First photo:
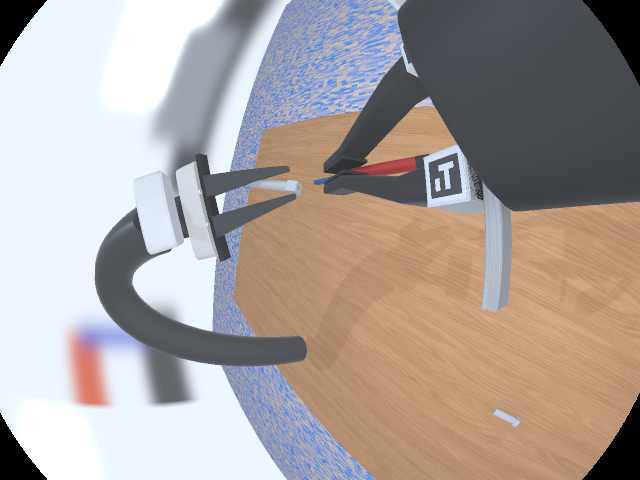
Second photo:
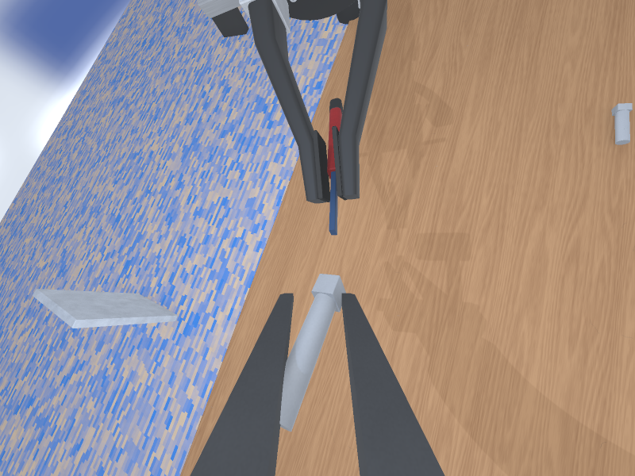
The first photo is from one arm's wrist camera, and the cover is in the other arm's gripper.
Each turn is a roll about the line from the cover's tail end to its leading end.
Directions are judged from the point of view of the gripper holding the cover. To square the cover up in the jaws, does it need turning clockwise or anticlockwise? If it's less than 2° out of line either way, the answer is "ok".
clockwise
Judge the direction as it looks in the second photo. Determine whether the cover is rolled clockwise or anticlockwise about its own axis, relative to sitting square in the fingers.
anticlockwise
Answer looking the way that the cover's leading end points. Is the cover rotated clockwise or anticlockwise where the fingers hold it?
anticlockwise
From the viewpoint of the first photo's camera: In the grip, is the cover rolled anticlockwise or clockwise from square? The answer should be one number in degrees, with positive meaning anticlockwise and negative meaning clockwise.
-19
